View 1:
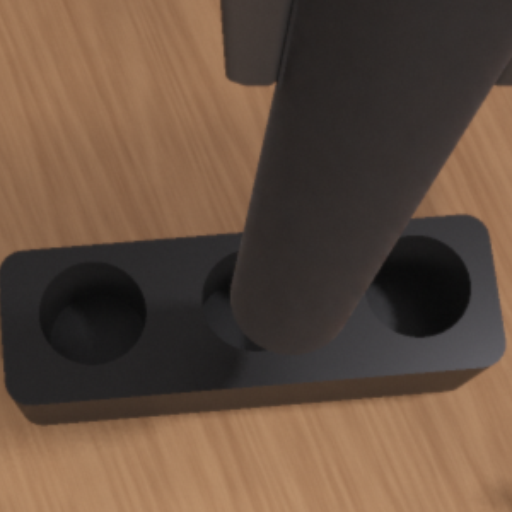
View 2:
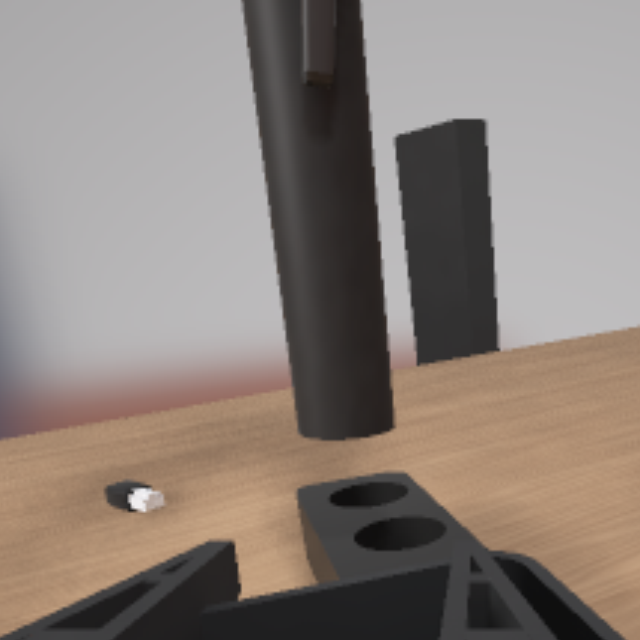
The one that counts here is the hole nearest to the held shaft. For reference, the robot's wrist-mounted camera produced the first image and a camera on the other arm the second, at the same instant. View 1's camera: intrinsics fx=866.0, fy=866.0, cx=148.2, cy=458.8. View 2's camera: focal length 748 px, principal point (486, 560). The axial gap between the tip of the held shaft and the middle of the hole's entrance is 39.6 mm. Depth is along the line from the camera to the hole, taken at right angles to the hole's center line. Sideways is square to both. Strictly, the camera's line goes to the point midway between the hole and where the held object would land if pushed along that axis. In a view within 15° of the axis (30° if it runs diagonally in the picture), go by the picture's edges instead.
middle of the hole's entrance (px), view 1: (255, 299)
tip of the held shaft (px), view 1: (290, 297)
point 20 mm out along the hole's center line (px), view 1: (263, 275)
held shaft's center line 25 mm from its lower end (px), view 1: (307, 256)
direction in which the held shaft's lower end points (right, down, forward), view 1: [0.01, 0.19, 0.98]
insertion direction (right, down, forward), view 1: [0.00, 0.15, 0.99]
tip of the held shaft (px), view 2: (347, 428)
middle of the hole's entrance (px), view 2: (400, 532)
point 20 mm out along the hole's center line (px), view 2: (393, 478)
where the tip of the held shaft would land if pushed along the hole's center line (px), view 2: (363, 542)
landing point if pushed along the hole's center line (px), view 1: (269, 342)
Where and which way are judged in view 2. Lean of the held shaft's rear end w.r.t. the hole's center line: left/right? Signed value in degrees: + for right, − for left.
2
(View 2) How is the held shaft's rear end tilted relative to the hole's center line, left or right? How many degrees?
right, 2°
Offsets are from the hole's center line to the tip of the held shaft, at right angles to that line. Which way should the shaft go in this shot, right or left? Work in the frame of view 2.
It should go right.
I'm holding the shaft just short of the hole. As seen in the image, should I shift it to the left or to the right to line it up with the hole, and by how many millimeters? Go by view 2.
To the right, 13 mm
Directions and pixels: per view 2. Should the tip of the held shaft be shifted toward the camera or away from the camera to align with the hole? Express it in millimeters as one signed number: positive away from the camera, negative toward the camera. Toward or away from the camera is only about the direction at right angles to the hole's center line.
5
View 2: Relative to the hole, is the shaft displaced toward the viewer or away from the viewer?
Toward the viewer
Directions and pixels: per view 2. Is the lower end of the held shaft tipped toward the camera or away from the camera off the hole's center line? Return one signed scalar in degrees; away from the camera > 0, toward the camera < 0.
-1
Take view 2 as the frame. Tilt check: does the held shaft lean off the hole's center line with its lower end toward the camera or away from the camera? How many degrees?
toward, 1°
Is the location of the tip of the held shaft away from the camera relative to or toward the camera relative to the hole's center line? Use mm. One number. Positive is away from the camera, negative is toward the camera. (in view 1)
-11
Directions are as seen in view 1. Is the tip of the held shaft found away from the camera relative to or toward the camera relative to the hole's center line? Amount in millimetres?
toward, 11 mm
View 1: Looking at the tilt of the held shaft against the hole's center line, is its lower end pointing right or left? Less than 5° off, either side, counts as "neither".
neither
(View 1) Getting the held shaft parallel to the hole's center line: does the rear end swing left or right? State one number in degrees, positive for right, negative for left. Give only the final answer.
1
